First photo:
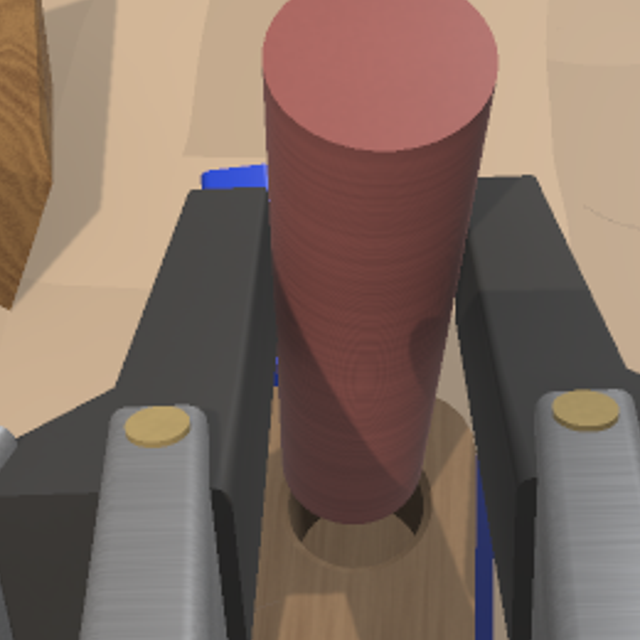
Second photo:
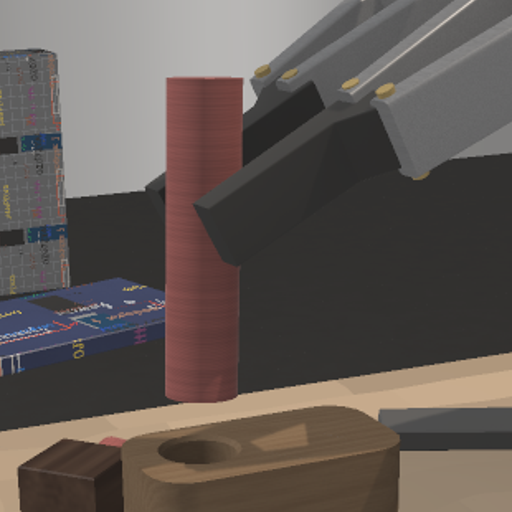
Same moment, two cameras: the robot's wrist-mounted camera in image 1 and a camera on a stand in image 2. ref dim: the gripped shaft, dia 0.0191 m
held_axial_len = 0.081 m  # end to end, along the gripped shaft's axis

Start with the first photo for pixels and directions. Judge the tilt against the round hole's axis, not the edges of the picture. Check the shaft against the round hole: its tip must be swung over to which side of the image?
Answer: Right

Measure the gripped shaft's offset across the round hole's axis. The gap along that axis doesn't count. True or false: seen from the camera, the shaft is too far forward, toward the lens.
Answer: True

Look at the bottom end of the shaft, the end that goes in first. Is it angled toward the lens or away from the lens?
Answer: away

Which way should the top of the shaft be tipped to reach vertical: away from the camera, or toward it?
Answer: away
